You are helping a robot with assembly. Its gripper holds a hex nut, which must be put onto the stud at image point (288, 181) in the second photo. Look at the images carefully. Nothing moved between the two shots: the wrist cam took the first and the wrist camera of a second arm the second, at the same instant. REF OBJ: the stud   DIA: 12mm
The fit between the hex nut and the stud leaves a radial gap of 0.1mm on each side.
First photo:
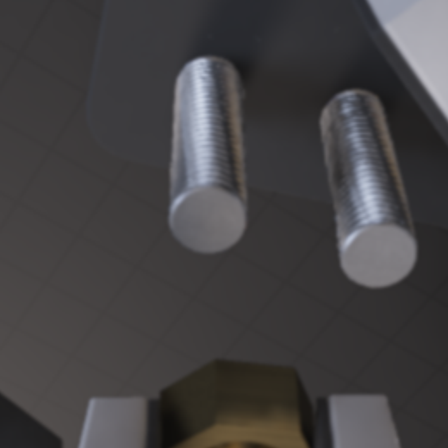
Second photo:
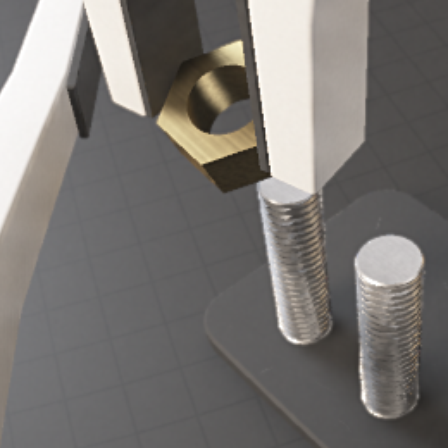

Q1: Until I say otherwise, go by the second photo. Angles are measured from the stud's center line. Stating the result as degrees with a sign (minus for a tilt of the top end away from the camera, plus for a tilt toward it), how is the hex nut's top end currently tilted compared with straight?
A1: +16.3°

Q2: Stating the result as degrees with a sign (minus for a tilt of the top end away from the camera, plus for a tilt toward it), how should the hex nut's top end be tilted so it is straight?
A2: -16.3°

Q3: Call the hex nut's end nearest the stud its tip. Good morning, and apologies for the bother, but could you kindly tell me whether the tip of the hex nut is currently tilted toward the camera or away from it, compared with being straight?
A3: Away

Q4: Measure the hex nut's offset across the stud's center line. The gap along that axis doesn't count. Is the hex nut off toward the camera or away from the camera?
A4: toward the camera

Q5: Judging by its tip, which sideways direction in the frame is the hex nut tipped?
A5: Right

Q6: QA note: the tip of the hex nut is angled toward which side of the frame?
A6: Right

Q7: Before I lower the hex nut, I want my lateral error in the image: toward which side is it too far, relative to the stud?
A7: The left.

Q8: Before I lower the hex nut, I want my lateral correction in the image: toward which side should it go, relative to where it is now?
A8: The right.
